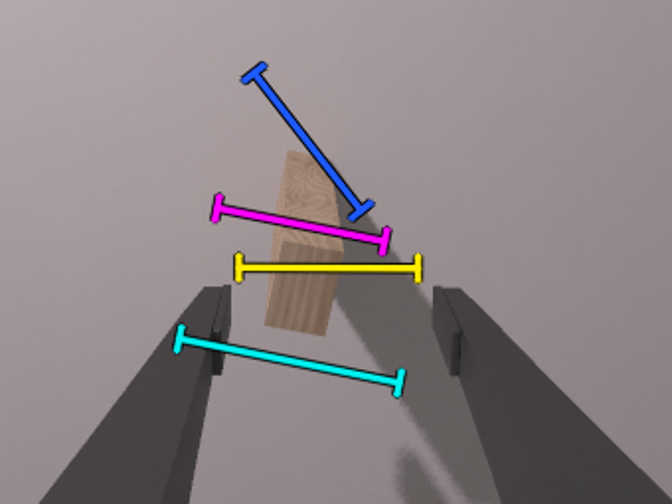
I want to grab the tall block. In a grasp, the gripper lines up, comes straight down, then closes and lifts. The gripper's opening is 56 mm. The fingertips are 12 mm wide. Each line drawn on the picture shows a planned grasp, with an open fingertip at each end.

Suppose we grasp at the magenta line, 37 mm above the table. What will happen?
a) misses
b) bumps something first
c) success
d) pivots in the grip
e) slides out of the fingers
c
